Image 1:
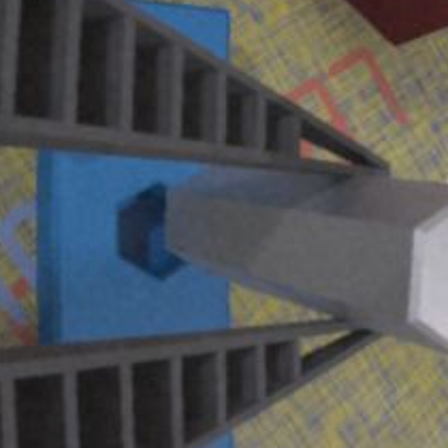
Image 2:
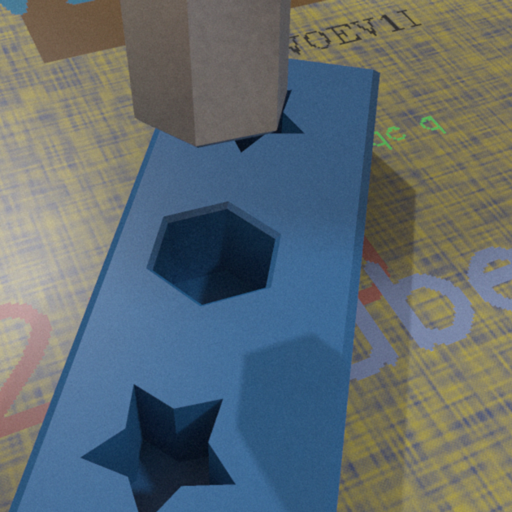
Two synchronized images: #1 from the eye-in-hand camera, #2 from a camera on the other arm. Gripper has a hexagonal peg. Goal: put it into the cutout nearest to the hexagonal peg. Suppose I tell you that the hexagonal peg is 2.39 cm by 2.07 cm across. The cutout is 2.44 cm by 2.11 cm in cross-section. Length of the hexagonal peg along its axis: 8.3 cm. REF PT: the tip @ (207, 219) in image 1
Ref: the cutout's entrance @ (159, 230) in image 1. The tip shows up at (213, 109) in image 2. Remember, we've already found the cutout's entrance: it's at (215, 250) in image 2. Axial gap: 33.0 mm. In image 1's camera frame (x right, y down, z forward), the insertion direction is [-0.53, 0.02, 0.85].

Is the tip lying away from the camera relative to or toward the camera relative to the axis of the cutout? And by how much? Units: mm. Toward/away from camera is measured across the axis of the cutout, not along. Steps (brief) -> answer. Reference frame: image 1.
Image 1: tip at (207, 219), cutout at (159, 230)
Image 2: tip at (213, 109), cutout at (215, 250)
Let g be the gap along the axis, d the offset away from image 1's camera, and s the offset downward in image 1
s ≈ -1.0 mm
In image 1 it looks 10.8 mm out along the axis: 0.32 g + 0.95 d + 0.01 s = 10.8
In image 2 it looks 21.2 mm out along the axis: 0.66 g + 0.05 d + 0.75 s = 21.2
Solving: g = 33.2 mm, d = 0.2 mm
=> Away, 0.2 mm

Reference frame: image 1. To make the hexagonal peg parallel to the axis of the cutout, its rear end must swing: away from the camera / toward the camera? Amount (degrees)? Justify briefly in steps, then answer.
Tip at (207, 219)
50 mm back along its center line: (337, 246)
If it were straight, that would be at (323, 203)
The difference has a component of 10.8 px away from the camera
At about 5.26 px/mm, that's 10.8 / 5.26 = 2.1 mm
Its rear end leans asin(2.1 / 50) = 2° that way, so its tip points toward the camera
=> Toward, 2°

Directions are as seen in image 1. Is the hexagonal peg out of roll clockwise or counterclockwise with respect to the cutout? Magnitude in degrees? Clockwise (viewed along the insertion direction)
0°

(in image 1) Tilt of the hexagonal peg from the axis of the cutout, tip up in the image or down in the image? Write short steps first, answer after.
Tip at (207, 219)
50 mm back along its center line: (337, 246)
If it were straight, that would be at (323, 203)
The difference has a component of 44.8 px down in the image
At about 6.1 px/mm, that's 44.8 / 6.1 = 7.3 mm
Its rear end leans asin(7.3 / 50) = 8° that way, so its tip points up in the image
=> Up

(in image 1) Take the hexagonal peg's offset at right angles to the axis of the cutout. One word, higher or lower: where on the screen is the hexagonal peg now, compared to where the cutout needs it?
higher
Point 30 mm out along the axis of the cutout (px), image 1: (202, 224)
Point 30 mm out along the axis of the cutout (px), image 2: (215, 121)
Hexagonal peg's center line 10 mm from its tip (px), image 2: (210, 44)
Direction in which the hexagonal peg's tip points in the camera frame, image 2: [0.00, 0.71, 0.70]
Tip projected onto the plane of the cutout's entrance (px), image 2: (214, 254)
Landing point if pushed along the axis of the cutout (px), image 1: (159, 225)

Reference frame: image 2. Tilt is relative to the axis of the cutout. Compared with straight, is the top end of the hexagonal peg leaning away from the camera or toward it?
Away

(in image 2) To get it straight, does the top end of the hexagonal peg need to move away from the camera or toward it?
Toward
